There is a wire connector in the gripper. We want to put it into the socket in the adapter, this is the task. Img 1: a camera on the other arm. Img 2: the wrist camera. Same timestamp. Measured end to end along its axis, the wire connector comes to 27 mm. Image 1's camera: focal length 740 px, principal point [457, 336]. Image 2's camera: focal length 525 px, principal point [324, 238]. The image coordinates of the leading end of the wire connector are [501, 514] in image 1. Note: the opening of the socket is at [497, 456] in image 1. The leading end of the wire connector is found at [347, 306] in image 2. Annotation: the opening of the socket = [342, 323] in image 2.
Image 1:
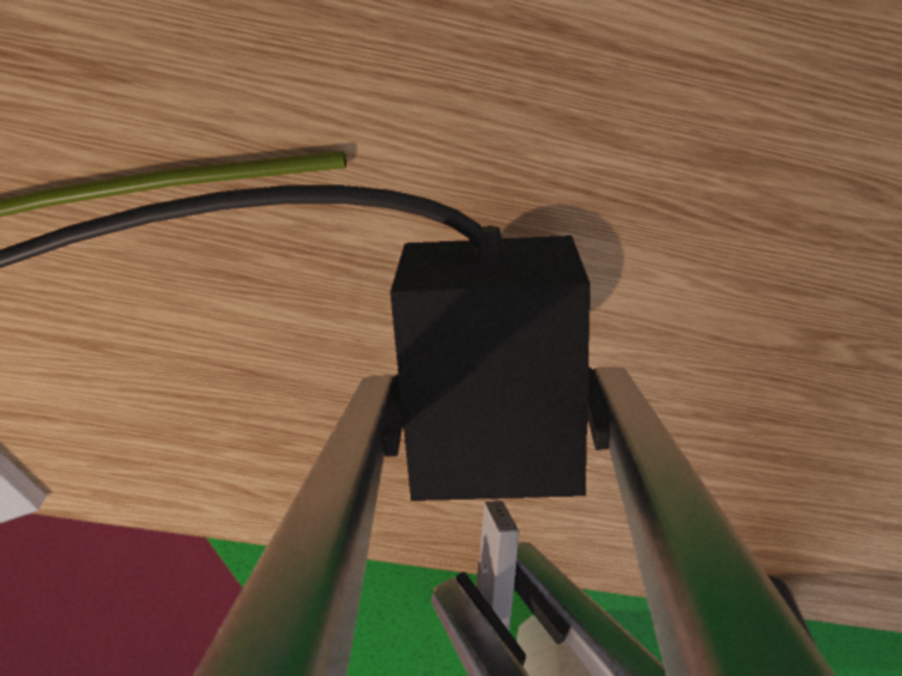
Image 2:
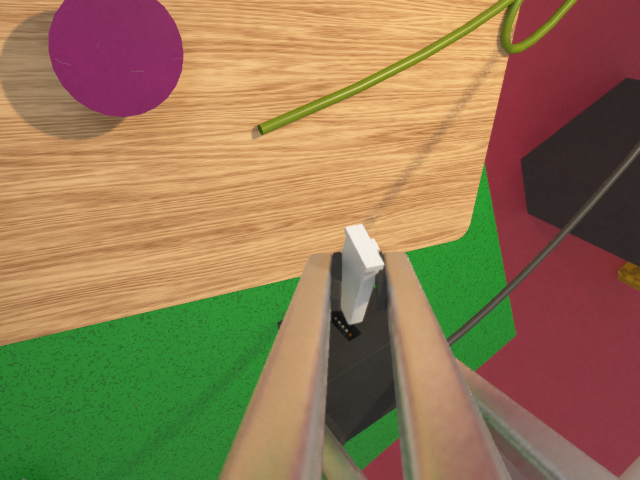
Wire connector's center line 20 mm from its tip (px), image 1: [493, 594]
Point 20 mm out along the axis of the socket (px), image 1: [500, 531]
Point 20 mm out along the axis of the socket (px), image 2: [340, 281]
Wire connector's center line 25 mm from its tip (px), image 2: [362, 251]
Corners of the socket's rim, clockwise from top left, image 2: [324, 313], [337, 306], [362, 333], [348, 341]
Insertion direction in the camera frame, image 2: [0.06, 0.72, 0.69]
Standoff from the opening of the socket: 12.6 mm
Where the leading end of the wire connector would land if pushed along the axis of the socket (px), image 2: [348, 331]
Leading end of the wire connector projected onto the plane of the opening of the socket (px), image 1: [499, 466]
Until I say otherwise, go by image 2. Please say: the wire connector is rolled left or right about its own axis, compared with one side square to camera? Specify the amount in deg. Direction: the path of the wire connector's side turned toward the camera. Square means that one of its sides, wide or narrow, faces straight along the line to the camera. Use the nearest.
Right, 35°
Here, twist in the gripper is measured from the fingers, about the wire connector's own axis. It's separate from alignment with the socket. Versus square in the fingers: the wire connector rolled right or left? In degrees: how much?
Right, 22°
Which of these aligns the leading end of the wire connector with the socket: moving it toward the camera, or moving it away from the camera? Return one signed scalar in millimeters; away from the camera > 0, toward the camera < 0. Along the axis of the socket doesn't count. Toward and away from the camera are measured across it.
3.2
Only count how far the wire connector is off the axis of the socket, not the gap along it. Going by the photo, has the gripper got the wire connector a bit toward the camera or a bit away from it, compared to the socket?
A bit toward the camera, 3.2 mm.
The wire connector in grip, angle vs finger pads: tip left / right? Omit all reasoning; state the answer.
Left
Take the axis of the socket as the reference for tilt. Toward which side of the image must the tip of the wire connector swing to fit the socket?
Right
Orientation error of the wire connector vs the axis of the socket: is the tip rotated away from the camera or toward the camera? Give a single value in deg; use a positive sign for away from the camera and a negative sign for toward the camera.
4
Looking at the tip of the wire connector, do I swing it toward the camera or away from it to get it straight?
Toward
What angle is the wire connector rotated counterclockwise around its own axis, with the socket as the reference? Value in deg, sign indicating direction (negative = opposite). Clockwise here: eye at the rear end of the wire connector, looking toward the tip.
-13
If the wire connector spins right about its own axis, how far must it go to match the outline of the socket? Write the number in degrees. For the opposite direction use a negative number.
13
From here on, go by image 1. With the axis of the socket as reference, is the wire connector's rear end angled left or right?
Left
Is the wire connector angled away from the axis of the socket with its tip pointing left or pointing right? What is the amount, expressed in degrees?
Right, 7°
